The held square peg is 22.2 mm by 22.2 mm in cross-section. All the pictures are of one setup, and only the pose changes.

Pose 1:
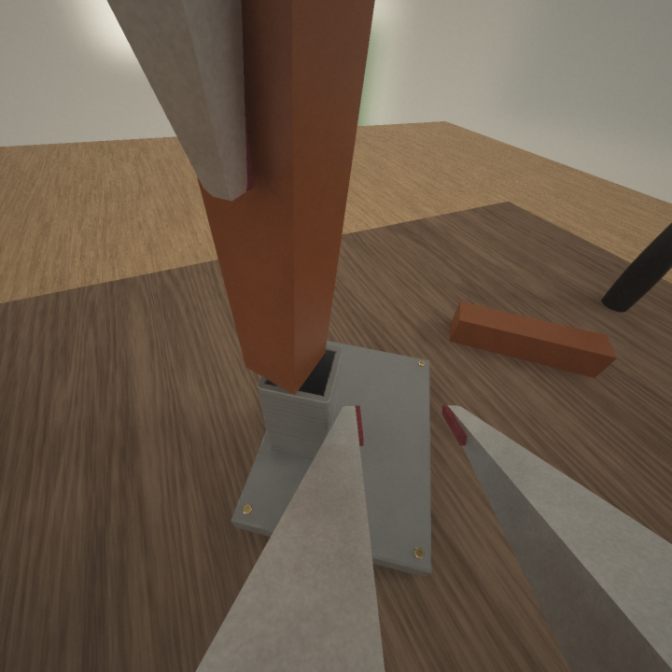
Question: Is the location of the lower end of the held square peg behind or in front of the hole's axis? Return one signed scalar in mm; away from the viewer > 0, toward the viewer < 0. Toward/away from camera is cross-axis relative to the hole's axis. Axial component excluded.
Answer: 1.9
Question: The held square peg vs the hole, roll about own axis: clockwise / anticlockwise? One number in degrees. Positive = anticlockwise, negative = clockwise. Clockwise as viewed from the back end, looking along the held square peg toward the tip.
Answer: -17
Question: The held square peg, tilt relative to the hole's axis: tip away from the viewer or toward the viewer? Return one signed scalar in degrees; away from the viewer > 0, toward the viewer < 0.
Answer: 8
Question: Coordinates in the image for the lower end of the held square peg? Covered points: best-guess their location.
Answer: (286, 359)
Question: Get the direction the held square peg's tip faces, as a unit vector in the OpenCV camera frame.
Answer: [-0.11, 0.59, 0.80]
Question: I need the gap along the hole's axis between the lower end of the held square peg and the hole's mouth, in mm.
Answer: 2.3 mm

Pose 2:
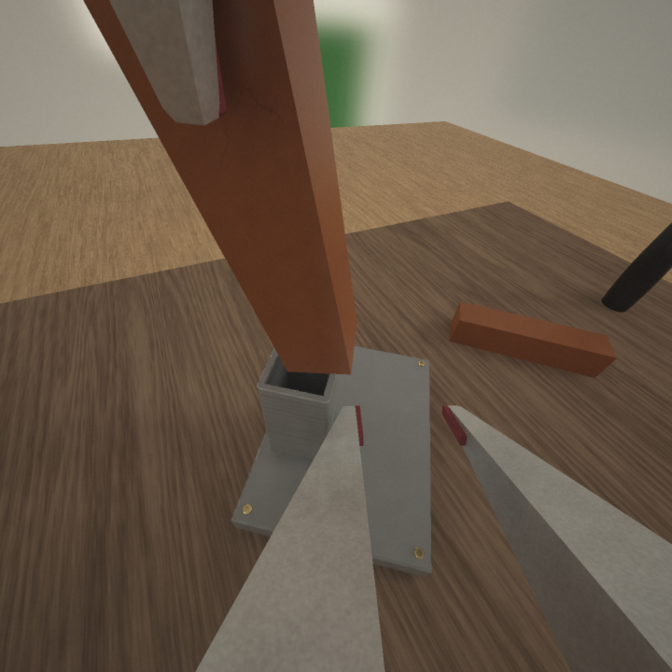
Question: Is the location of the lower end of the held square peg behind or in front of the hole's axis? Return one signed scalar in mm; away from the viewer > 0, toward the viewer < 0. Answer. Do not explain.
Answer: -2.4
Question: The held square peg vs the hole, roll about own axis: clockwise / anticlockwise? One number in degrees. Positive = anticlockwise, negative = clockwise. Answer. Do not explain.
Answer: 4
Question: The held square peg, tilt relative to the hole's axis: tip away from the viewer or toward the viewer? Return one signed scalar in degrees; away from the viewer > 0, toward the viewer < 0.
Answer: 8
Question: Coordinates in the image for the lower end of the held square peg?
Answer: (323, 345)
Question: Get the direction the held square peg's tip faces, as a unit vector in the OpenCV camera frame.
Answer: [0.14, 0.58, 0.80]
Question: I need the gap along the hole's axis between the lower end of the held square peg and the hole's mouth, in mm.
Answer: 14.9 mm

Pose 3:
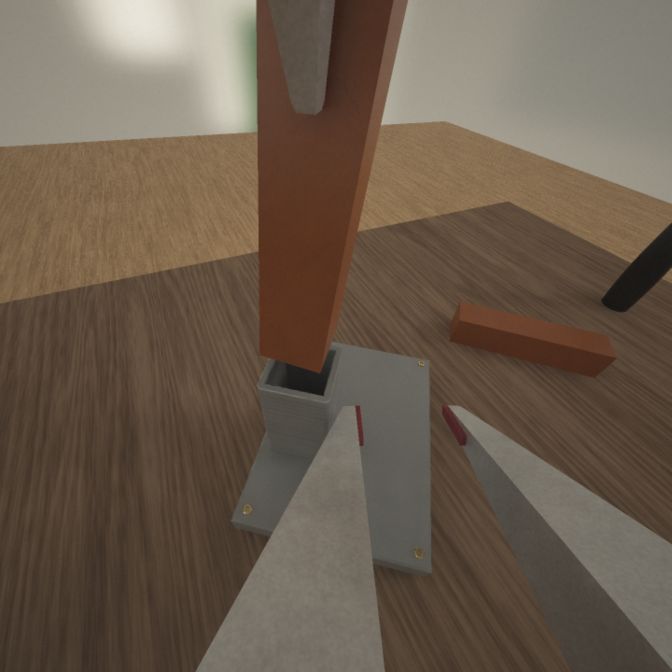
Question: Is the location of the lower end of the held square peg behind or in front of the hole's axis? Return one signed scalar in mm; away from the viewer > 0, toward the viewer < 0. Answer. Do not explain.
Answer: 2.0
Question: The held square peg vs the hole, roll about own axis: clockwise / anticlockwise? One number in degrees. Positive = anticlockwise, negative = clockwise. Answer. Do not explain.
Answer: -2
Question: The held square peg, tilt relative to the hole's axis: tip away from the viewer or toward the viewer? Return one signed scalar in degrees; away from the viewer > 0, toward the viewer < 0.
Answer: -3
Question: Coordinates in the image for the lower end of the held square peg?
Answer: (299, 343)
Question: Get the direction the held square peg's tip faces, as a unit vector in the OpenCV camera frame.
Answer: [-0.16, 0.72, 0.67]
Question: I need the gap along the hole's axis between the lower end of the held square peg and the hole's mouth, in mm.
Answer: 11.3 mm

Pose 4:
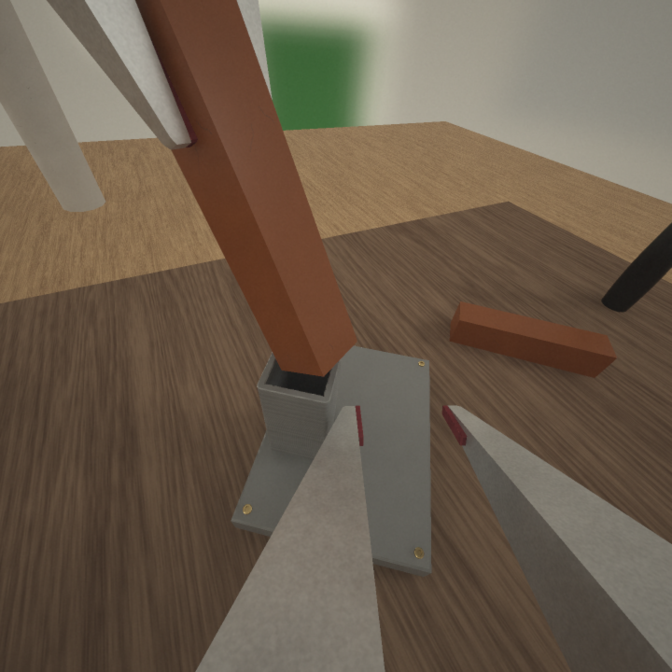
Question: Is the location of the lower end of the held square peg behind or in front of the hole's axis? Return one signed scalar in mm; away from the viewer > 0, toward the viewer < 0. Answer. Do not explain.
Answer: 0.1
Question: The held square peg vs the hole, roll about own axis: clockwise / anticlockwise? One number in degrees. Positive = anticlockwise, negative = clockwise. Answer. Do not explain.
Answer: -22
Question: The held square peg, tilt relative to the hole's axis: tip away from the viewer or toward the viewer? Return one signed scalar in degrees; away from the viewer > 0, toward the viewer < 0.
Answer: -22
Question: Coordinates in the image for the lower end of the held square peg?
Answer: (319, 355)
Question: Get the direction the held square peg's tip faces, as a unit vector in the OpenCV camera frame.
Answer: [0.33, 0.85, 0.42]
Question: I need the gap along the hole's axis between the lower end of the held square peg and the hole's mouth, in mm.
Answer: 6.3 mm

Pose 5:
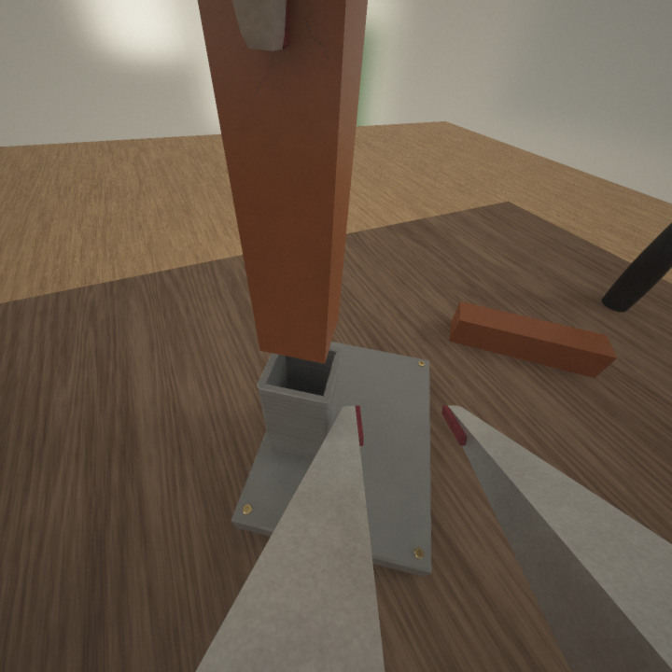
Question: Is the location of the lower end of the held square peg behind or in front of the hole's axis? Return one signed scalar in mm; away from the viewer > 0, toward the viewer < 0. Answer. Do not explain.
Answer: 0.0
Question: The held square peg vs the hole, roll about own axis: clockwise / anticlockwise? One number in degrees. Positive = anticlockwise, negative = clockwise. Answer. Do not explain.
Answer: 0
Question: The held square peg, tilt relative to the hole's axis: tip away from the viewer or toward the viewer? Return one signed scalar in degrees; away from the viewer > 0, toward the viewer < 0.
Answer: 0
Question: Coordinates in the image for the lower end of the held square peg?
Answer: (301, 333)
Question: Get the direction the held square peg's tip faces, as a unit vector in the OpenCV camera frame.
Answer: [-0.06, 0.69, 0.72]
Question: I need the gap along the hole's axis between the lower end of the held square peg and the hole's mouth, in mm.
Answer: 18.5 mm

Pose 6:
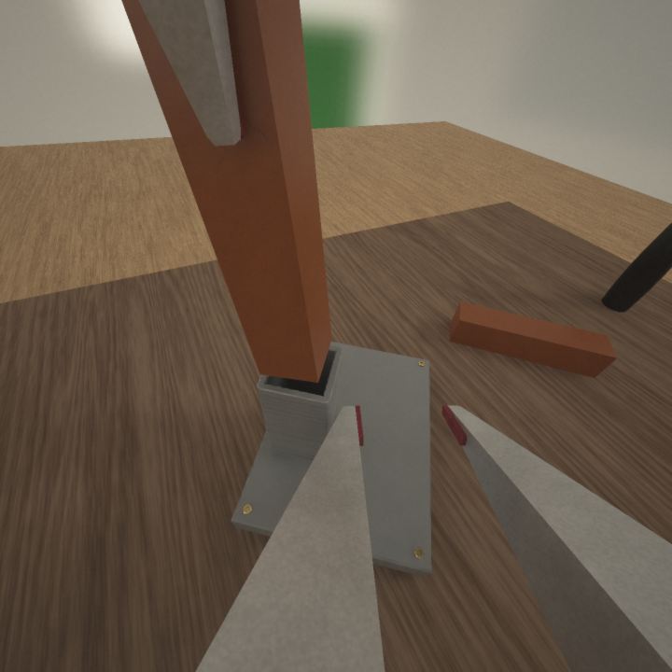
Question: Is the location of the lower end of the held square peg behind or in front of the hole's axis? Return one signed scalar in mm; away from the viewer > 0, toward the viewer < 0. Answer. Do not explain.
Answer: 0.7
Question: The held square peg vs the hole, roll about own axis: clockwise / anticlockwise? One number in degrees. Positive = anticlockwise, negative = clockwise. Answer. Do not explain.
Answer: -1
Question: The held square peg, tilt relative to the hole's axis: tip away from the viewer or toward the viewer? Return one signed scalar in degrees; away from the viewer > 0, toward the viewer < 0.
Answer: -3
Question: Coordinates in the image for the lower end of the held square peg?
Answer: (297, 355)
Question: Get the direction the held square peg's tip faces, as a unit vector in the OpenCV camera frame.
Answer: [0.06, 0.72, 0.70]
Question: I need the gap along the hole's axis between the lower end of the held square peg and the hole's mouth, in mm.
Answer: 5.7 mm

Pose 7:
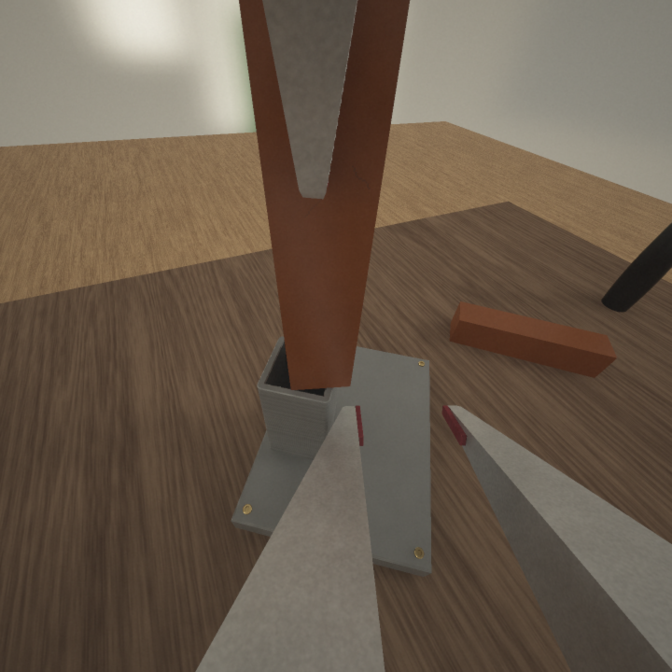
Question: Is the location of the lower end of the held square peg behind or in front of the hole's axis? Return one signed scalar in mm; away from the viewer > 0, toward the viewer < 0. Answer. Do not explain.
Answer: 0.2
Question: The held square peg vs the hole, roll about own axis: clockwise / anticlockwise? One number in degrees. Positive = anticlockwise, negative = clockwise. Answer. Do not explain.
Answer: 18
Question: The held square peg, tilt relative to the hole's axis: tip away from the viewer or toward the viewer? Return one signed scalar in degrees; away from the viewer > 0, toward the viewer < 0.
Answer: 4
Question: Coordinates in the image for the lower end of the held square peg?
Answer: (319, 364)
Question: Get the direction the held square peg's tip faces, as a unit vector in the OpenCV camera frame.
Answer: [-0.04, 0.64, 0.76]
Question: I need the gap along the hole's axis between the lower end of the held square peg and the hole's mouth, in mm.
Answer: 1.1 mm

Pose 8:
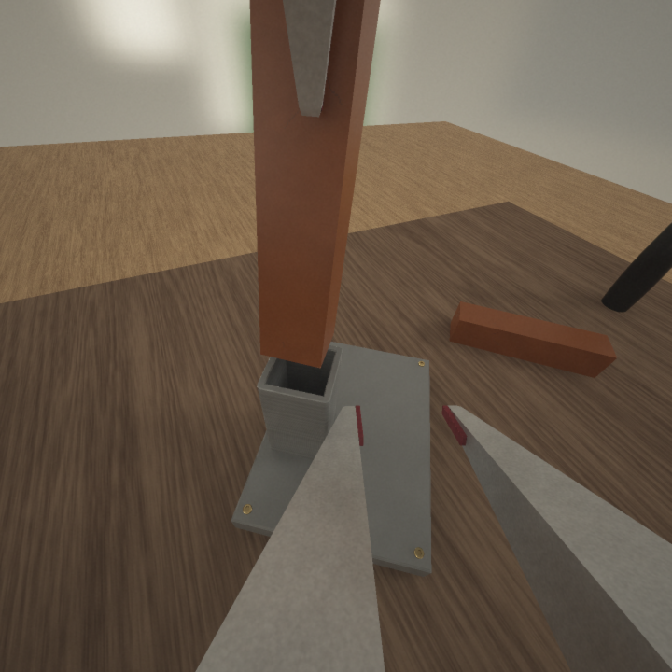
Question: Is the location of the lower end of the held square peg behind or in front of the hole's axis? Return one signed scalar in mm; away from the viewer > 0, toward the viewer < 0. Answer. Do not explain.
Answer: 3.6
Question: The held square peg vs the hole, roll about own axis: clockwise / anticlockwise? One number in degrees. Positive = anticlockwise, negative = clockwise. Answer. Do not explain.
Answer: -1
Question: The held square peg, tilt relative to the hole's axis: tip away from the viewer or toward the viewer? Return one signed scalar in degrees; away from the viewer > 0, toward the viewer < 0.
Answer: -10
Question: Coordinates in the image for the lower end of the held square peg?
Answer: (299, 343)
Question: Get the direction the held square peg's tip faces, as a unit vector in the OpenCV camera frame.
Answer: [-0.12, 0.81, 0.58]
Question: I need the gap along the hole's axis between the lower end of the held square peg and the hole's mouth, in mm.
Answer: 9.5 mm
